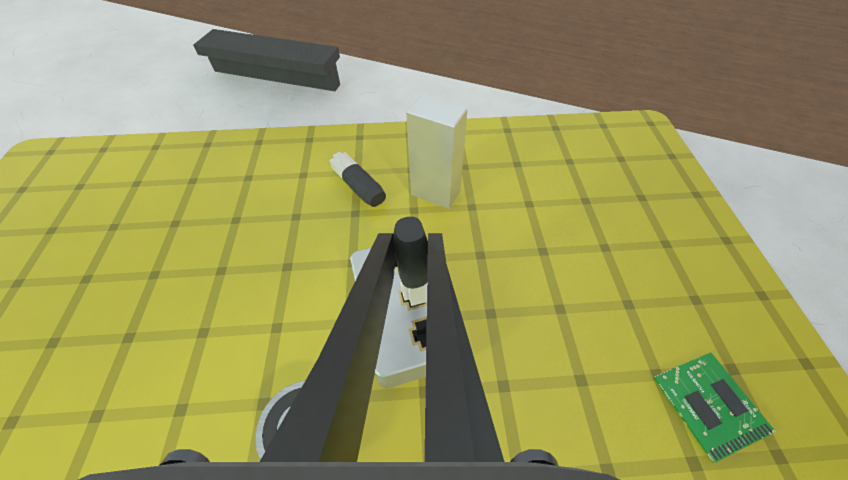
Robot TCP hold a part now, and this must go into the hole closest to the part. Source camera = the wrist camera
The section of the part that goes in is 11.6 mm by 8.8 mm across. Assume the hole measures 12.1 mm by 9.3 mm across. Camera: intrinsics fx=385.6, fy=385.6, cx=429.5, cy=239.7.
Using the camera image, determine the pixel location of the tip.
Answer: (415, 292)

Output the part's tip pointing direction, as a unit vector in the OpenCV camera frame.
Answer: [0.02, 0.60, 0.80]

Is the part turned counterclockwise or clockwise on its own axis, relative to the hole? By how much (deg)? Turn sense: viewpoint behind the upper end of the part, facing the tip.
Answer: Clockwise, 1°

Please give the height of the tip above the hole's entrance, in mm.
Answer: 8.6 mm

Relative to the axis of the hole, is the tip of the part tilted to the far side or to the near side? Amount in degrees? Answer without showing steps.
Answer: Near side, 1°

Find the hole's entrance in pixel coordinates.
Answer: (414, 294)

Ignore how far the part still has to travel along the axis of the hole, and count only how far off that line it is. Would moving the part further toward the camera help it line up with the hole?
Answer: No

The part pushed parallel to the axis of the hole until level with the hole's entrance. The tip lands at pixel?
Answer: (416, 301)

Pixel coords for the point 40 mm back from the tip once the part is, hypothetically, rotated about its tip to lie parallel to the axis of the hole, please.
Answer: (411, 238)
